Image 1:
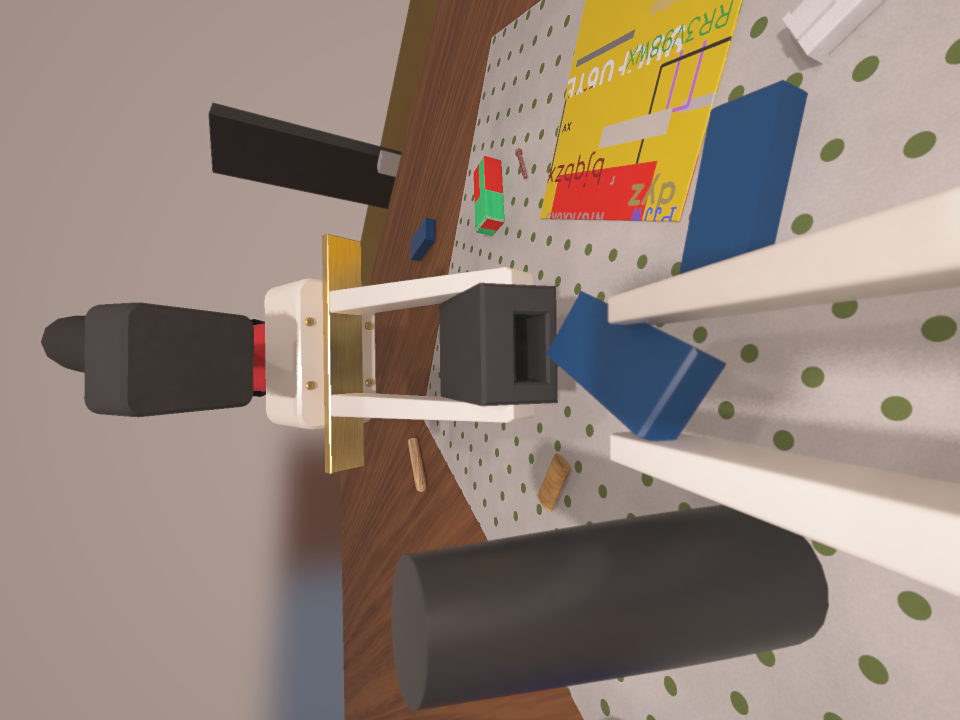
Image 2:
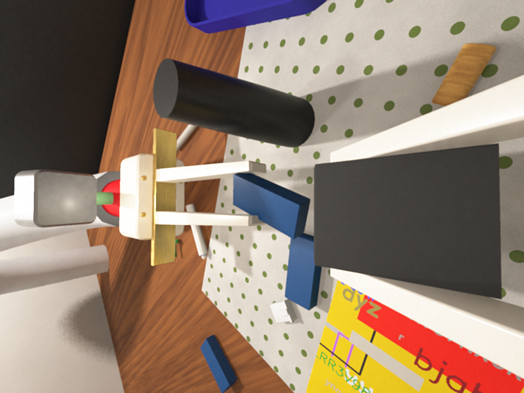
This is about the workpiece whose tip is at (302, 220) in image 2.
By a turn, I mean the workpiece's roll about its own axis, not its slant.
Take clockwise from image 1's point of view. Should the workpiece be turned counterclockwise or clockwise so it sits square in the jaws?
Counterclockwise

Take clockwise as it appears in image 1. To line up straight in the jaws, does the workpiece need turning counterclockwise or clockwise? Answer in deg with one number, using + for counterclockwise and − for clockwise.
22

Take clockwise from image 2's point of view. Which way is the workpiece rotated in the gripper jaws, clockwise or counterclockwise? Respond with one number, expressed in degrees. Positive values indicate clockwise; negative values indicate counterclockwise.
-22
